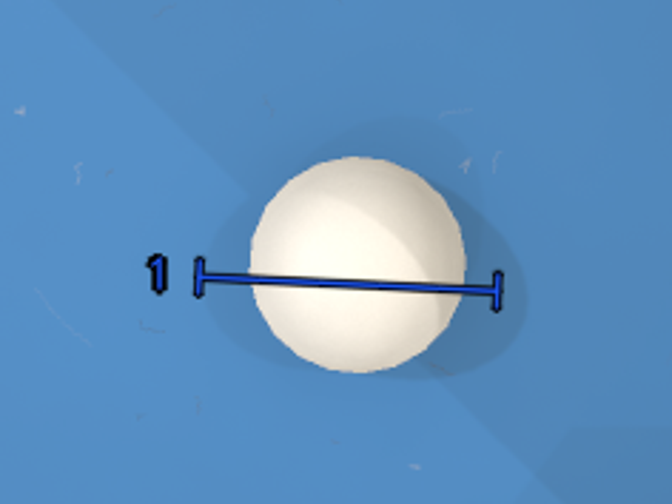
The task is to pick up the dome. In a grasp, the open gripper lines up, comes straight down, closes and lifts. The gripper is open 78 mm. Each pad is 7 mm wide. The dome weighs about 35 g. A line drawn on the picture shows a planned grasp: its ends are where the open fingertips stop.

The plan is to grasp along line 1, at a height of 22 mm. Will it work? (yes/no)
no
